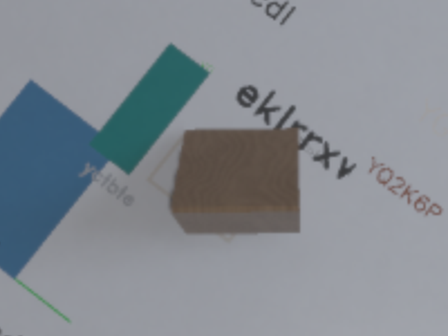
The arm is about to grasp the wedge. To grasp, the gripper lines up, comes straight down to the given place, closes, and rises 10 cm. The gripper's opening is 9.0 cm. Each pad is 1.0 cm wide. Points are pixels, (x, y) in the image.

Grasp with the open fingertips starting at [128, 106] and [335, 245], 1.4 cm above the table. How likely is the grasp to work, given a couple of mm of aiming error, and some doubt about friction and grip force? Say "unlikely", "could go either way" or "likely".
could go either way
